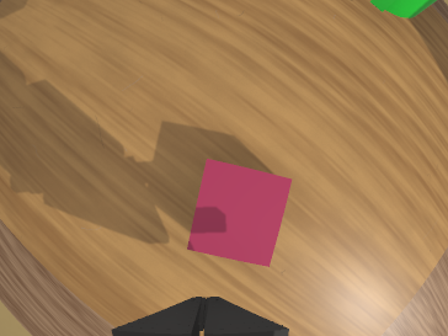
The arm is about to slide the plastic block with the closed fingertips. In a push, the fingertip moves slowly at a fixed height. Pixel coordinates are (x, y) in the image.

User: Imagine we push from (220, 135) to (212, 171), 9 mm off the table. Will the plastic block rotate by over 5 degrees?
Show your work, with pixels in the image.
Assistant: In the image, it goes mostly down.
The center of mass is at (237, 210).
The push's line passes left of the center of mass.
Pushing down, left of the center of mass, turns it counterclockwise.
Answer: Yes.
